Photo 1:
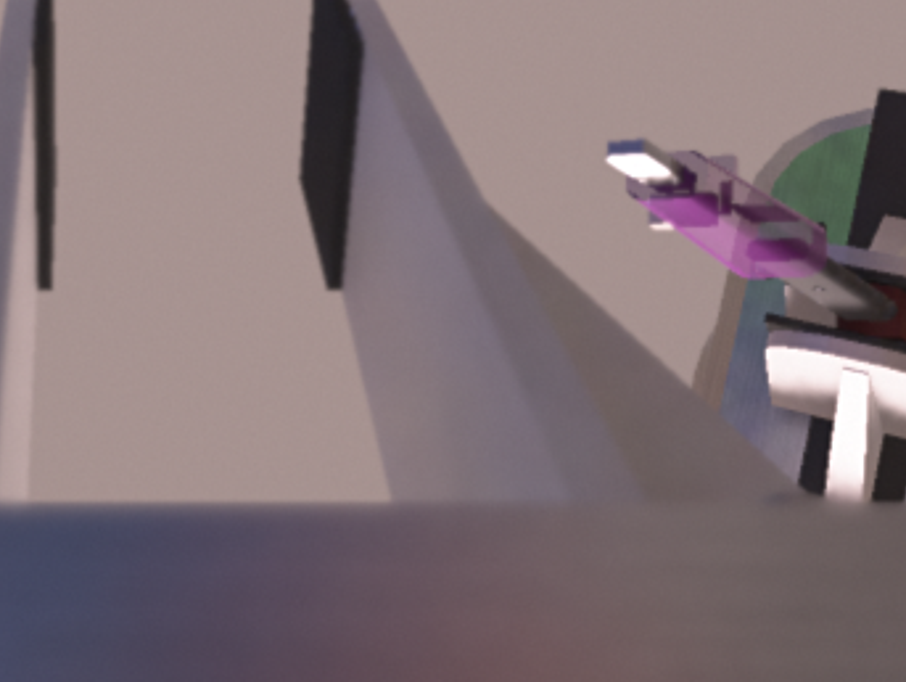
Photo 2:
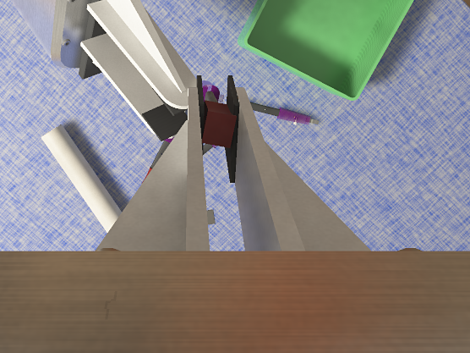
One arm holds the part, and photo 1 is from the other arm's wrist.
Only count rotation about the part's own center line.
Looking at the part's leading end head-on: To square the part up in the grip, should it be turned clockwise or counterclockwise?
Clockwise
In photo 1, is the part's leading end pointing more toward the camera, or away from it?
Toward
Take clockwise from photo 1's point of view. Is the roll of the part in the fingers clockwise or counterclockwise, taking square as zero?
Counterclockwise
